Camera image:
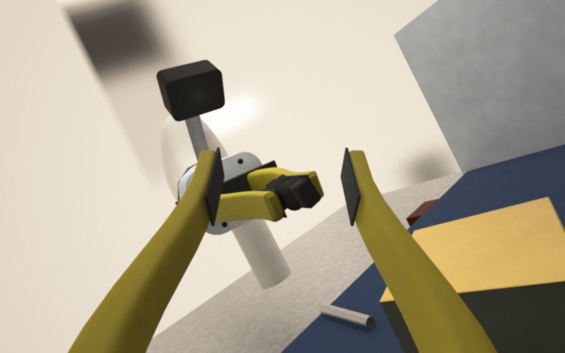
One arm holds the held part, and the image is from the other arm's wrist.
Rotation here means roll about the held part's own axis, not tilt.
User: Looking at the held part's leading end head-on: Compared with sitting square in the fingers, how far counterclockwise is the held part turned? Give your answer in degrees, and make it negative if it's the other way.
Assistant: 13.6
